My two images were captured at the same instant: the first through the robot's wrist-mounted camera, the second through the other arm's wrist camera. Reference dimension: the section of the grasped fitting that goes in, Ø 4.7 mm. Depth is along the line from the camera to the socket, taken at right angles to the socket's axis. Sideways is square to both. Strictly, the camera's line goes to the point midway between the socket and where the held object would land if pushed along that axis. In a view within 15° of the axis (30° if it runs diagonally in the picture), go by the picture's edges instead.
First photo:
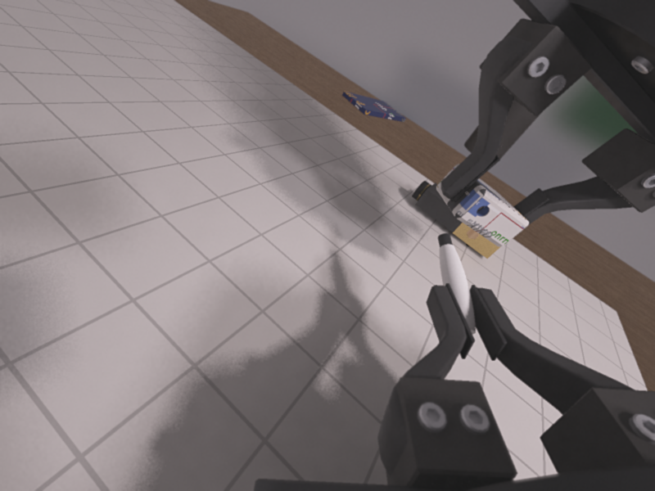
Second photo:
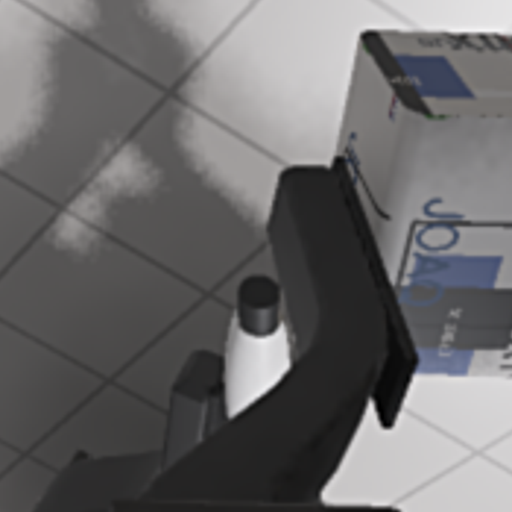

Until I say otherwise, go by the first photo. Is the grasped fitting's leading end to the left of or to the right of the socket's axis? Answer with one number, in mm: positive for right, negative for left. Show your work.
Tip at [443, 236], socket at [483, 211]
Gap along the axis ≈ 7.3 mm
Pushed straight in, it lands at [438, 226]
Its miss has a component of 45.6 px left
Scale that way ≈ 2.7 px/mm
Offset = 45.6 / 2.7 = 16.9 mm
Answer: -16.9

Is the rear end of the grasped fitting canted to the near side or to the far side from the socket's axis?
far side

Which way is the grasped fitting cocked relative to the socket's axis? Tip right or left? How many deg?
right, 14°
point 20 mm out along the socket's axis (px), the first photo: [507, 239]
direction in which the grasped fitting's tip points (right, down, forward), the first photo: [0.03, -0.82, 0.57]
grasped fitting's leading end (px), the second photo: [258, 291]
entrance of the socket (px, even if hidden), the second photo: [396, 337]
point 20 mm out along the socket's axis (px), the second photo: [359, 481]
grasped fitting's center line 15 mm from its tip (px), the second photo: [257, 357]
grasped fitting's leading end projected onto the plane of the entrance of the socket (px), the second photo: [268, 239]

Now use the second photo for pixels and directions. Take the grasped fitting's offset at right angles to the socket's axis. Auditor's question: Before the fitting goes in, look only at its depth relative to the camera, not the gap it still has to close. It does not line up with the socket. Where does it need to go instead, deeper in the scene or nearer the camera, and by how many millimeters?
Nearer the camera, 10.2 mm

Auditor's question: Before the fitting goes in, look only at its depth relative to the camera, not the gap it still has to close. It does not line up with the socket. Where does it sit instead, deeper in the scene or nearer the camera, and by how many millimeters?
Deeper in the scene, 10.2 mm
